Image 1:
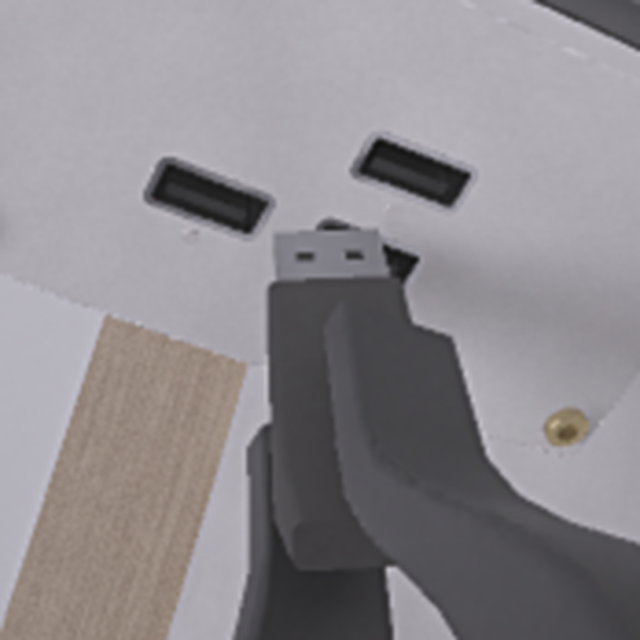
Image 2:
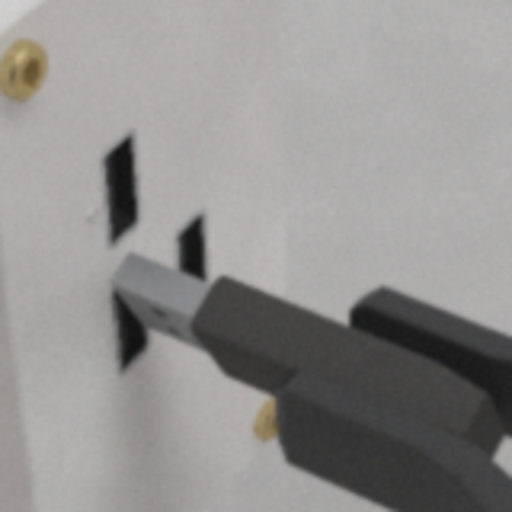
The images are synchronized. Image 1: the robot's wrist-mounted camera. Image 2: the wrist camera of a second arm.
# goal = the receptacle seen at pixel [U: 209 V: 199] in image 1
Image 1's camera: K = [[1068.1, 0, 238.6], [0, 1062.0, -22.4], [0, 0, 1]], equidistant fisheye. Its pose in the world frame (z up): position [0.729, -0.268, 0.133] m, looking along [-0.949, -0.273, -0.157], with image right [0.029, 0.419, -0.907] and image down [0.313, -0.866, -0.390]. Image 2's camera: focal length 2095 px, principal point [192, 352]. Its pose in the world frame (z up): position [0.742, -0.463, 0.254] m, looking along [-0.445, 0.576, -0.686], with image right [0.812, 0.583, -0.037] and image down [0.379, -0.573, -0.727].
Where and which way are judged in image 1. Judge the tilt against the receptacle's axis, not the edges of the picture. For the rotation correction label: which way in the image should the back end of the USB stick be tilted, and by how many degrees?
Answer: Right, 2°
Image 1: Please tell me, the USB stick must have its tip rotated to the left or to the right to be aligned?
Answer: To the left.
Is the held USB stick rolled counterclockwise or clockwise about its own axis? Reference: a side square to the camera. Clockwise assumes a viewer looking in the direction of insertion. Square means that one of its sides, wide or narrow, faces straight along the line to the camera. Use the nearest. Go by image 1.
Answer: Clockwise
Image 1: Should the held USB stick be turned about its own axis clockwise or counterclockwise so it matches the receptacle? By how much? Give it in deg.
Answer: 26 degrees clockwise
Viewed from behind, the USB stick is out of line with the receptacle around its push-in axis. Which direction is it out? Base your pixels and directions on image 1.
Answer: Counterclockwise
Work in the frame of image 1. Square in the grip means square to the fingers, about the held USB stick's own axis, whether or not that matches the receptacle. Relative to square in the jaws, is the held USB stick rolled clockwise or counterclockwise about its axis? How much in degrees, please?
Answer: 26 degrees counterclockwise
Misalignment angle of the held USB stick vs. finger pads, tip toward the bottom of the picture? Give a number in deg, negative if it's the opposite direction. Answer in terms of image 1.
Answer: 0
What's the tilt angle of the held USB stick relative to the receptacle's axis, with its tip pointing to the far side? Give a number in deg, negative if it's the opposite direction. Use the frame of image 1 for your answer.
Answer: 1
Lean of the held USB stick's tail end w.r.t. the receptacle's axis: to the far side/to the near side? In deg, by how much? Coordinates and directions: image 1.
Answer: 1 degree to the near side
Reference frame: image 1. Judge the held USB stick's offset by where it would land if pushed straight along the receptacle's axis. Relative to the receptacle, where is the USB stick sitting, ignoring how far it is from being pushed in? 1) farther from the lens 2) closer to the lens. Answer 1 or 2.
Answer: 1
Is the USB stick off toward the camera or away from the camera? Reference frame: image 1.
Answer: away from the camera
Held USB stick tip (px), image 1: [325, 245]
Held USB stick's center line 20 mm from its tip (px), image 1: [340, 351]
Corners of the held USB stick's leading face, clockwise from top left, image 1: [273, 230], [378, 227], [377, 260], [273, 263]
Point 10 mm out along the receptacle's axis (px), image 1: [209, 247]
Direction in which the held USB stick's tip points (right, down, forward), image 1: [0.00, -0.30, 0.95]
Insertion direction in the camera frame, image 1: [-0.03, -0.31, 0.95]
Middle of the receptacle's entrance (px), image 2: [121, 189]
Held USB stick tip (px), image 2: [136, 288]
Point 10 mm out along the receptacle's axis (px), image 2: [194, 220]
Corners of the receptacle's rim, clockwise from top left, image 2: [103, 156], [131, 132], [138, 220], [111, 245]
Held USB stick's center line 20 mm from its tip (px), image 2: [280, 349]
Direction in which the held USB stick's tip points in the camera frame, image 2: [-0.81, -0.35, 0.47]
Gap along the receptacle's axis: 1.0 mm
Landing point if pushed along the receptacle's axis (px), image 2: [129, 285]
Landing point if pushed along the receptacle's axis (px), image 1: [325, 241]
